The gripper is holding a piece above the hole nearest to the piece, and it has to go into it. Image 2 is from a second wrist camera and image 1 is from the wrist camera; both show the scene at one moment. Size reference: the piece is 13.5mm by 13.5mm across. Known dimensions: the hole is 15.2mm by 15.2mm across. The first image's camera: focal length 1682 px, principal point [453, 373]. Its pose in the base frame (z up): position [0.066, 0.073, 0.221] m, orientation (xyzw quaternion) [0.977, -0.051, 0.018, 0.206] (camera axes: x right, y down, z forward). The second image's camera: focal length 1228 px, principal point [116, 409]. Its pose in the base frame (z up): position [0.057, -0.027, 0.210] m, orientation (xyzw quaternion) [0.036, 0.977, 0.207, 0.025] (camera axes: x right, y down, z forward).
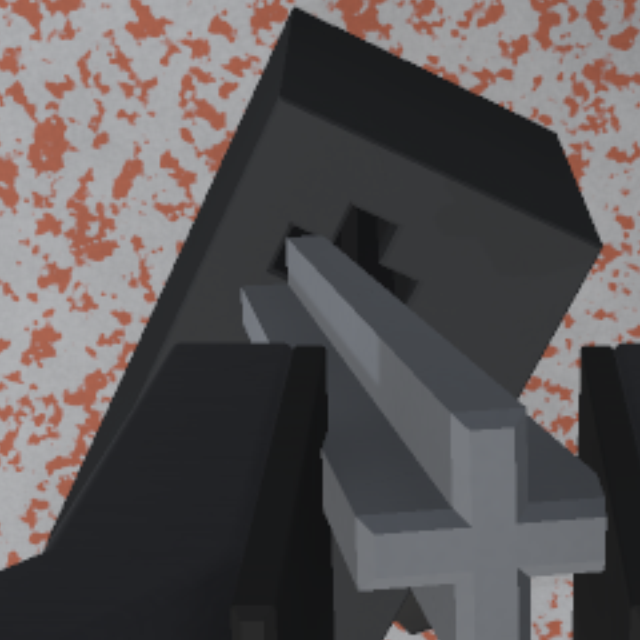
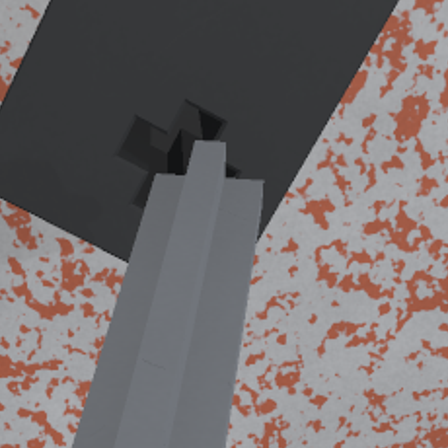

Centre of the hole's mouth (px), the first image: [345, 276]
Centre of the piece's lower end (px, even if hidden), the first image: [306, 300]
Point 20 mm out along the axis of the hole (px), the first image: [345, 346]
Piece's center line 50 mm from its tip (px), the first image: [370, 383]
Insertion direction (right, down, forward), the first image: [-0.06, -0.40, 0.91]
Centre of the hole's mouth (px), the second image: [176, 164]
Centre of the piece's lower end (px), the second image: [209, 187]
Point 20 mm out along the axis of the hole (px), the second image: [178, 202]
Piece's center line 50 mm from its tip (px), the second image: [154, 431]
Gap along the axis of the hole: 9.1 mm
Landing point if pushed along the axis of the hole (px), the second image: [207, 171]
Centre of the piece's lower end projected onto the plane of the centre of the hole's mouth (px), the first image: [308, 270]
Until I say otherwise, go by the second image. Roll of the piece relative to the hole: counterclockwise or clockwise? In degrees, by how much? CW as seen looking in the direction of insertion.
Counterclockwise, 26.6°
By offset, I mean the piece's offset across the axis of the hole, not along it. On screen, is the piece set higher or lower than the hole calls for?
lower
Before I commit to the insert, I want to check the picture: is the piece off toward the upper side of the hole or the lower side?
It's off toward the lower side in the picture.
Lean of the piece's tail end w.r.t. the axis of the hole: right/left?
Left
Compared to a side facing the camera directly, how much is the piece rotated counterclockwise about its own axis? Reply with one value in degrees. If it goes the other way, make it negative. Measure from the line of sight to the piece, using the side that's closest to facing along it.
+9.6
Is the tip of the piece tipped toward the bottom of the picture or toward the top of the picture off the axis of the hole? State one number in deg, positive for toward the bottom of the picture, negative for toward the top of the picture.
-13.5
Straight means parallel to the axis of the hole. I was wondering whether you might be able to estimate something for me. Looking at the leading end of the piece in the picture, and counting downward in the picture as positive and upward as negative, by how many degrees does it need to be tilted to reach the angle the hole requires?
+13.5°
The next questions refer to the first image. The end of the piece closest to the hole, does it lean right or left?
It leans left.
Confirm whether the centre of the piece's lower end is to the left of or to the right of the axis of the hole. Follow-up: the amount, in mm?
Left, 4.1 mm
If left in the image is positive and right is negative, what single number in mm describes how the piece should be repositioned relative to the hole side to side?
-4.1 mm
